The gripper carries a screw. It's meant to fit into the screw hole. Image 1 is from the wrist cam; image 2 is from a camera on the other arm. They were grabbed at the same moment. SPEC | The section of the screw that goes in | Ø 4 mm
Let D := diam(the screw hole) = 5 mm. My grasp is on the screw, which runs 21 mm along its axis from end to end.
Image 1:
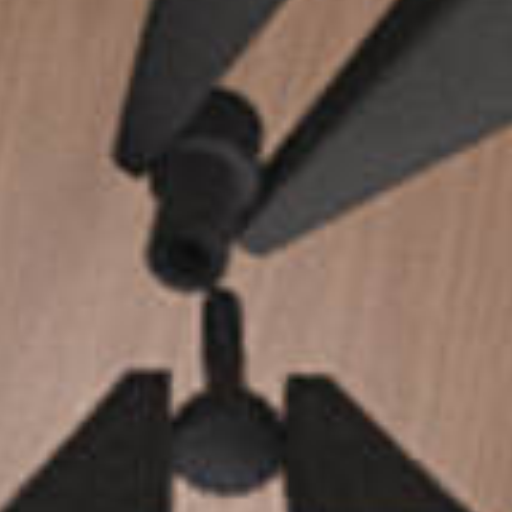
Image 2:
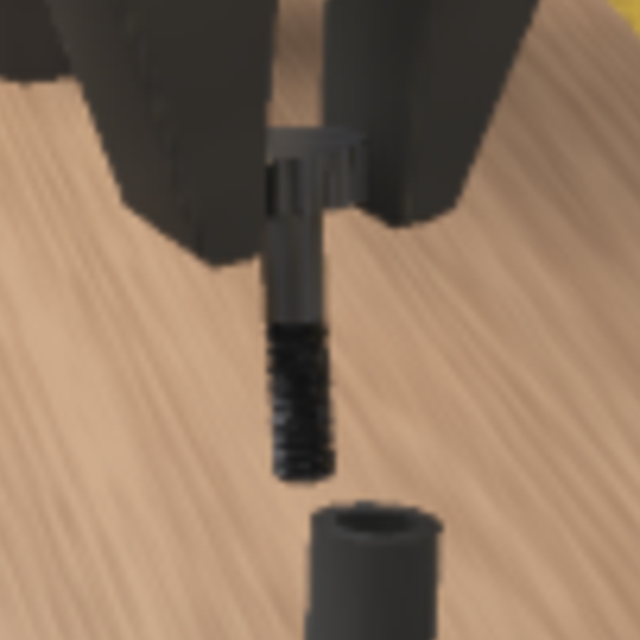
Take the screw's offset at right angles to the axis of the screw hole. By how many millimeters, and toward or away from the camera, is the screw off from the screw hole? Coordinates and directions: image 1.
2.2 mm away from the camera.
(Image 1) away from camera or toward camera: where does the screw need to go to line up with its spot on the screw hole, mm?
toward camera, 2.2 mm
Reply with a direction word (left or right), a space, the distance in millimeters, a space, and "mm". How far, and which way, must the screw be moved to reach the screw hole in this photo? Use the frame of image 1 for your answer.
left 3.9 mm
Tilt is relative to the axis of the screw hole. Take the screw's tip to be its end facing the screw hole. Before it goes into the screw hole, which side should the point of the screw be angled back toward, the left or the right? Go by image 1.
It should be angled back toward the right.
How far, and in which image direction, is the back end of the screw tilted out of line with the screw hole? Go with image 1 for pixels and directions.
7° to the right
